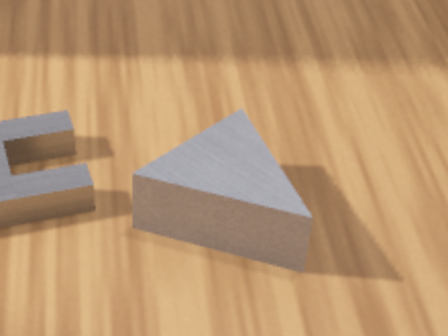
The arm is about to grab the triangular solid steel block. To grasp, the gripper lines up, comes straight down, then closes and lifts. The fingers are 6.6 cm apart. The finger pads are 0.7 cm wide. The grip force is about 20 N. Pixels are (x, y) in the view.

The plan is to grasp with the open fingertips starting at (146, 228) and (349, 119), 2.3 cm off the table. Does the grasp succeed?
No.
